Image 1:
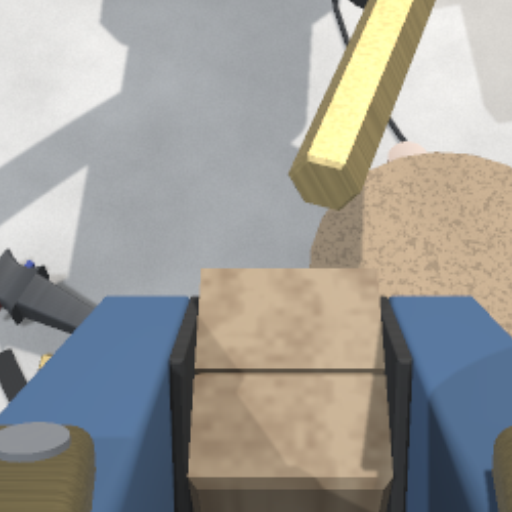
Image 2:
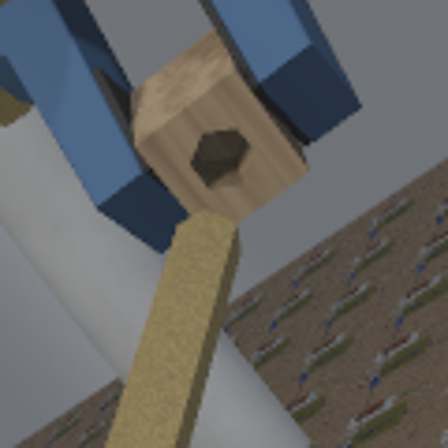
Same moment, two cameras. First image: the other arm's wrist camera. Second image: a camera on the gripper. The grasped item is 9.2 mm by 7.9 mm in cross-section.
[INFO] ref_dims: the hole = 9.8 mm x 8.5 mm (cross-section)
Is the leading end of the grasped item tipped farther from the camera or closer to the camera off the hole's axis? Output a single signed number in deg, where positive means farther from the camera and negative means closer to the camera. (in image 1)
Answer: -1
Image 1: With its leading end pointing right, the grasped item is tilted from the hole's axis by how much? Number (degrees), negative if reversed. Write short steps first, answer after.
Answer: Leading end at (322, 186)
30 mm back along its center line: (385, 40)
If it were straight, that would be at (317, 30)
The difference has a component of 67.6 px right
At about 7.24 px/mm, that's 67.6 / 7.24 = 9.3 mm
Its back end leans asin(9.3 / 30) = 18° that way, so its leading end points left
So: -18
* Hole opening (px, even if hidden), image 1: (288, 324)
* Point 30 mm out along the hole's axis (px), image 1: (287, 133)
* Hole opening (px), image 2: (223, 159)
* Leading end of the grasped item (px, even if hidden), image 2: (210, 236)
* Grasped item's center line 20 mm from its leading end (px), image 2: (182, 331)
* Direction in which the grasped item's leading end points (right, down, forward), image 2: [0.22, -0.72, 0.66]
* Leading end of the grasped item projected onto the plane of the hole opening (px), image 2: (199, 176)
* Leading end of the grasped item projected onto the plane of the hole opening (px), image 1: (327, 324)
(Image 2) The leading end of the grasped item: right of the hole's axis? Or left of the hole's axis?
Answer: Left
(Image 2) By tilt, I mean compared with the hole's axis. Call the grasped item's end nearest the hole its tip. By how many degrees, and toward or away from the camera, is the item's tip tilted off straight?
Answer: 9 degrees, toward the camera.
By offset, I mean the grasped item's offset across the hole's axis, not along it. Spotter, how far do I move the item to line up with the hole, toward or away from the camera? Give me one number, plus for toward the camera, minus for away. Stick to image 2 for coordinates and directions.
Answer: +1.8 mm
